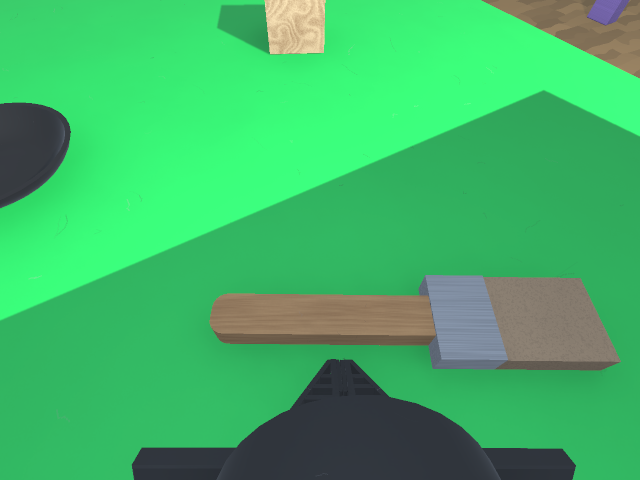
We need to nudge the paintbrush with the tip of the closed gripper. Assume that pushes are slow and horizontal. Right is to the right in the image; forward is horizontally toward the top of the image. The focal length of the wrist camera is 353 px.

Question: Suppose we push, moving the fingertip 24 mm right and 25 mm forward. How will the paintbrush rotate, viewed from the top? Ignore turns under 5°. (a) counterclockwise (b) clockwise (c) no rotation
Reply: b

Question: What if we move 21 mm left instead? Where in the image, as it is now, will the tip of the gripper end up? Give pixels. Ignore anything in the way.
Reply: (287, 363)
